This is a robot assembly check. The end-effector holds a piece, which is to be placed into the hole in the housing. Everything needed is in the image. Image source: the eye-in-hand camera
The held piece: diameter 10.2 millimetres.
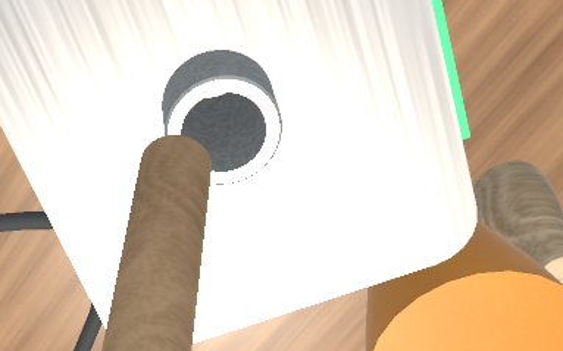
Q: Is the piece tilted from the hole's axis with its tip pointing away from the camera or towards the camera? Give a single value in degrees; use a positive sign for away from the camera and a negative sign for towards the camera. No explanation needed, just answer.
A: -6
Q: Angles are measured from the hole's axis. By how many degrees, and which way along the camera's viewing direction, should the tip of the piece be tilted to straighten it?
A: 6° away from the camera
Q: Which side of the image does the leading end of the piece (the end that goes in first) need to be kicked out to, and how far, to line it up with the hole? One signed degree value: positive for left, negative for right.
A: 9°
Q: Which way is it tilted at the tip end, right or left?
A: right
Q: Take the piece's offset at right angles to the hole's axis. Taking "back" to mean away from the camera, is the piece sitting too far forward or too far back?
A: too far back
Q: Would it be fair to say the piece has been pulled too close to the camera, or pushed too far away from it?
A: pushed
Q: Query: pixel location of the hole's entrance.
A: (223, 133)
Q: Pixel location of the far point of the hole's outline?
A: (228, 171)
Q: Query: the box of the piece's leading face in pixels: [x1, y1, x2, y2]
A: [140, 134, 211, 195]
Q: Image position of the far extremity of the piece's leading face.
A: (181, 195)
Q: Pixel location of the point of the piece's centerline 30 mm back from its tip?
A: (153, 306)
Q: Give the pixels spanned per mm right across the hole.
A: 7.0
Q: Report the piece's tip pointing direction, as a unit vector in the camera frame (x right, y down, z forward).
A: [0.13, -0.69, 0.71]
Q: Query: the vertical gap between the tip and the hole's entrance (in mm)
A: 4 mm
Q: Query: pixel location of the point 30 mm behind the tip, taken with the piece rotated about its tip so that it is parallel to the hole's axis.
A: (188, 280)
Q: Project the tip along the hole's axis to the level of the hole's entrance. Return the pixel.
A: (174, 152)
